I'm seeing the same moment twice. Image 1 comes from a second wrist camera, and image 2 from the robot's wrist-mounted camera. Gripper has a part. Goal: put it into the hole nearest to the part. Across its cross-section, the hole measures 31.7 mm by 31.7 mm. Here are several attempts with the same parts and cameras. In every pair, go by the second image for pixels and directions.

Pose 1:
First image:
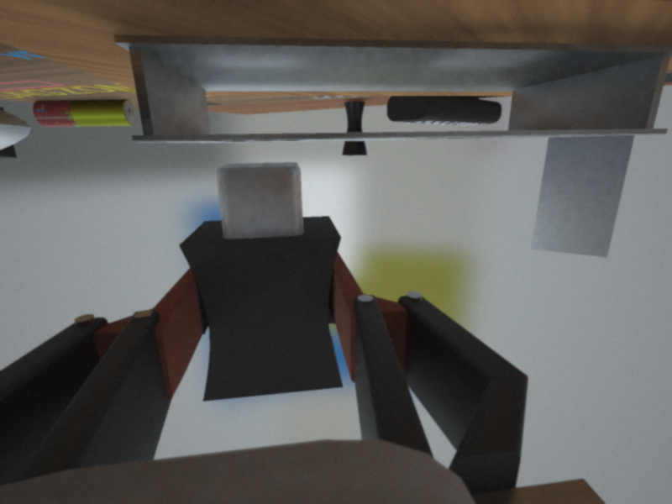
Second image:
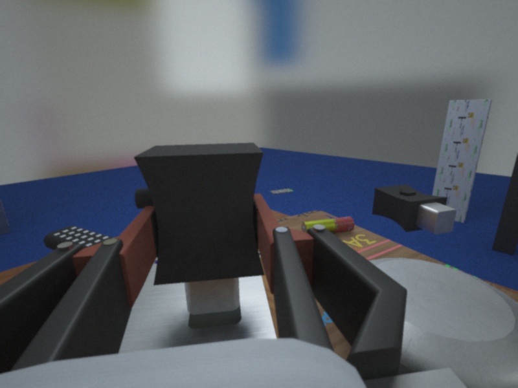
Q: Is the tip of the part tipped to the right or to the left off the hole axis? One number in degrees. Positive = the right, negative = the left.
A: 0.0
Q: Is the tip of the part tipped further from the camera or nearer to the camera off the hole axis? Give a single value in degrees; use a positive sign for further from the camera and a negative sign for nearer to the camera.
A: 0.0
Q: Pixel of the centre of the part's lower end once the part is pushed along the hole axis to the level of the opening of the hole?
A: [215, 307]
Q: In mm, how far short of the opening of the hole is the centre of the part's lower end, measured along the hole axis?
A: 8.9 mm

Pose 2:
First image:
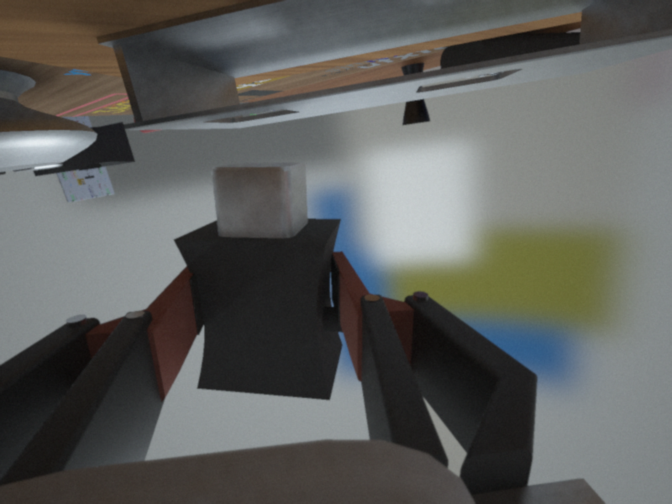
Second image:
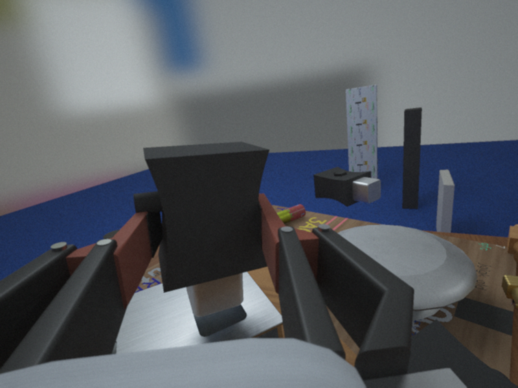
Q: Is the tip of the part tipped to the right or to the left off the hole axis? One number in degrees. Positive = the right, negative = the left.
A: -7.0
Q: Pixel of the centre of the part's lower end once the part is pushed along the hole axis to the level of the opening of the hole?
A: [219, 319]
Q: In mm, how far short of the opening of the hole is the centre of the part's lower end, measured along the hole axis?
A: 18.2 mm

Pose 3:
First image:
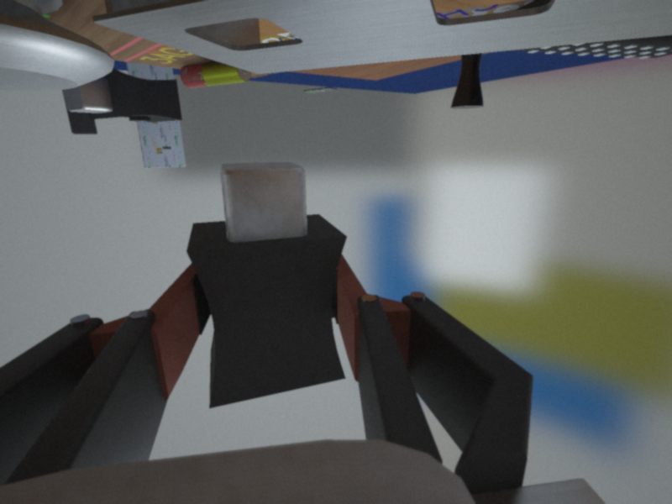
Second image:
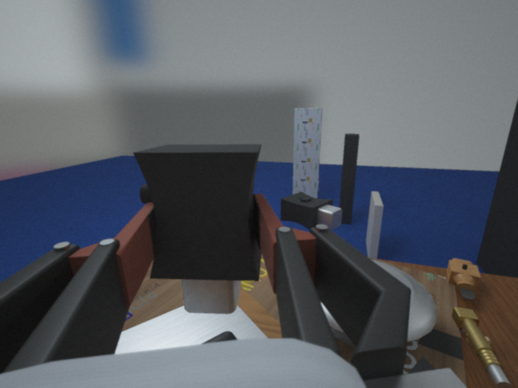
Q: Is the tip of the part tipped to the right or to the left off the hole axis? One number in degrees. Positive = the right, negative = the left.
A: -0.7
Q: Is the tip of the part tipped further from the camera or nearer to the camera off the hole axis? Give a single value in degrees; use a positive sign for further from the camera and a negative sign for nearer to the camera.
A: -1.7
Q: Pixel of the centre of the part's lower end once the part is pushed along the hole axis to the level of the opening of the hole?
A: [218, 352]
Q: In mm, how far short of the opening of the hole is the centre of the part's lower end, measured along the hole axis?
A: 43.9 mm
